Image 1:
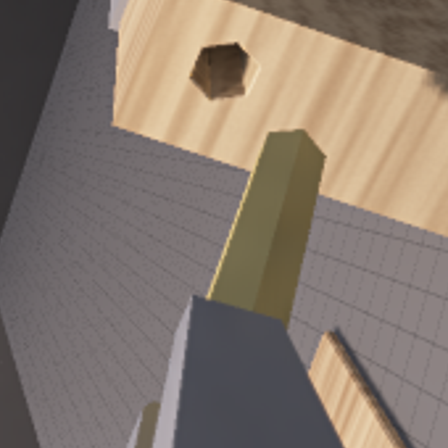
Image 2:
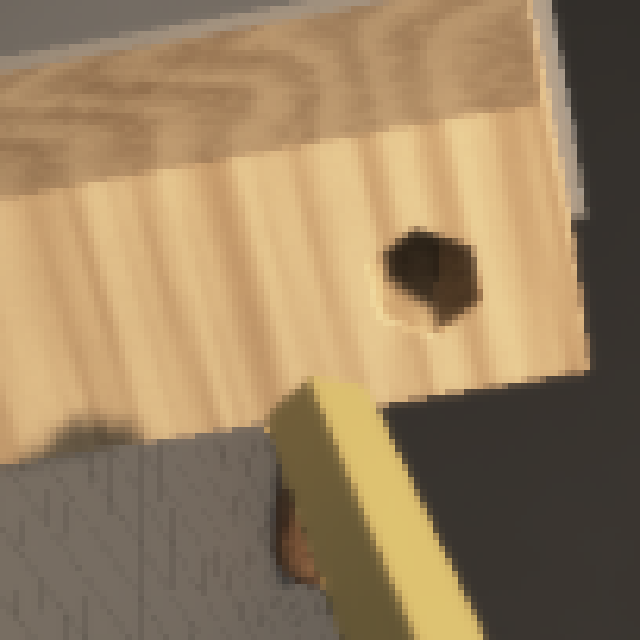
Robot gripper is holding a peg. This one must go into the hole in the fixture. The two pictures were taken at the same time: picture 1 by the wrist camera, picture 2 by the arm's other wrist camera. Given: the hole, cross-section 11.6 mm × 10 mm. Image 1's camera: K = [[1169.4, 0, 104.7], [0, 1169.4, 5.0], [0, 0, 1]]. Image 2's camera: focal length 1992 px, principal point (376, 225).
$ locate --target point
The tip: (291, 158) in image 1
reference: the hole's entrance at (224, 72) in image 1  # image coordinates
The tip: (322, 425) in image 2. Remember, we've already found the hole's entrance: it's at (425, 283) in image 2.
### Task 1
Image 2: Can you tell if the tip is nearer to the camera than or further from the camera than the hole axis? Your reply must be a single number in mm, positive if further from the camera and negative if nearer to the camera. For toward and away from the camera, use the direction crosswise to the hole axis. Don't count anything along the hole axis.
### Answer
3
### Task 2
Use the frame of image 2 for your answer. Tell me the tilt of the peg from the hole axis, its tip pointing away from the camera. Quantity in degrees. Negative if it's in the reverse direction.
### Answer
3
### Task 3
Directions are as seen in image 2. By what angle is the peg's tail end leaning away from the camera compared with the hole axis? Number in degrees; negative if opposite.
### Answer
-3
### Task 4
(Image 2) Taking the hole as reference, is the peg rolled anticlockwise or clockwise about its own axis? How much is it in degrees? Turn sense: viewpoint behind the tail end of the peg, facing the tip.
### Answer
2° anticlockwise
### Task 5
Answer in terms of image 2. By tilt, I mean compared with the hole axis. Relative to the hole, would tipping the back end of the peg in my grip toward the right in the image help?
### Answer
No
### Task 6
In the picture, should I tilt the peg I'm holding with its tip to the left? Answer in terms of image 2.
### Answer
No
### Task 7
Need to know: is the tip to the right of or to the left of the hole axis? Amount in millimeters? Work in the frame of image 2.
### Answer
8 mm left
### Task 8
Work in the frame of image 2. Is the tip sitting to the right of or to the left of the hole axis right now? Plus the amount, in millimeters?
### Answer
8 mm left
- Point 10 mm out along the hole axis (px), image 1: (228, 100)
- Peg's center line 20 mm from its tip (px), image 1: (273, 218)
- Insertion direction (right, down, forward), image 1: [0.04, -0.40, 0.92]
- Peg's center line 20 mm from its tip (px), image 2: (369, 542)
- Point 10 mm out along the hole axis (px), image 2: (423, 328)
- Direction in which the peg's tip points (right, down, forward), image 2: [-0.21, -0.37, 0.91]
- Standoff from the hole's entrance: 24 mm
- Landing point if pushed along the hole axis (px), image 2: (338, 306)
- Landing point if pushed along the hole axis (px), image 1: (276, 84)
